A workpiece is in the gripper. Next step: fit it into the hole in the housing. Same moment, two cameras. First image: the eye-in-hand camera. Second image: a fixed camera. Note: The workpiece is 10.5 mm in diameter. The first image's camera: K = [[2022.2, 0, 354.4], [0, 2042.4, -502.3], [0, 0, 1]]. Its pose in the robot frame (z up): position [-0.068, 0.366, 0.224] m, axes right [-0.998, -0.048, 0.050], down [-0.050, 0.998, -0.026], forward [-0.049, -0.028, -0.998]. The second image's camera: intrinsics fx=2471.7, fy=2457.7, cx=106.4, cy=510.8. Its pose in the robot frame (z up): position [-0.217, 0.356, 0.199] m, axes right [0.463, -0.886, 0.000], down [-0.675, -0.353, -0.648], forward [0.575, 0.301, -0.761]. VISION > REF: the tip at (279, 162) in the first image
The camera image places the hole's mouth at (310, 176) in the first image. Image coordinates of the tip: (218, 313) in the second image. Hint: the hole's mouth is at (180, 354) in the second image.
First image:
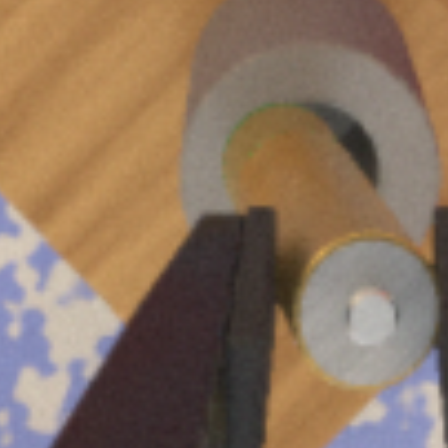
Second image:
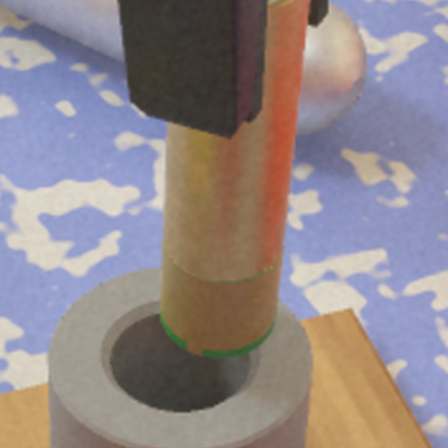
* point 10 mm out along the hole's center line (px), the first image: (313, 211)
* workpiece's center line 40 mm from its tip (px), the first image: (358, 295)
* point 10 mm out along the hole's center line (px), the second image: (183, 274)
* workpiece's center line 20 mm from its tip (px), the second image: (228, 168)
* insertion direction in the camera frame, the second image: [0.00, 0.65, 0.76]
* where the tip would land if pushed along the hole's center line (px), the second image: (216, 341)
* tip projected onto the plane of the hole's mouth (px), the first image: (278, 150)
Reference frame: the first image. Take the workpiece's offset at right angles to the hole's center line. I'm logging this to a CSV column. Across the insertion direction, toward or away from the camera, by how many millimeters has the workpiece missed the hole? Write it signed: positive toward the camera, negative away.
2.5
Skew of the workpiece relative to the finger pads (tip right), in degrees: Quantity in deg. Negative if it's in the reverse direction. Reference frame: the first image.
-10
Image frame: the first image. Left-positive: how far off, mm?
2.7 mm
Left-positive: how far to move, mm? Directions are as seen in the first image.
-2.7 mm
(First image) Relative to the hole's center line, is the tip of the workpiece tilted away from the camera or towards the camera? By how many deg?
away, 3°
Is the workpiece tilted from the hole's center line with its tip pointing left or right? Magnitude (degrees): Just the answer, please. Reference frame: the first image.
left, 7°
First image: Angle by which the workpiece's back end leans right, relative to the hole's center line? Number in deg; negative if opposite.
7
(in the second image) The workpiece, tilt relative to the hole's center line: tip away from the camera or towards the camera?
away
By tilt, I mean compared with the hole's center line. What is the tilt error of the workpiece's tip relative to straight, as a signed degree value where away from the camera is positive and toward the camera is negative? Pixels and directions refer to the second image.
+8°
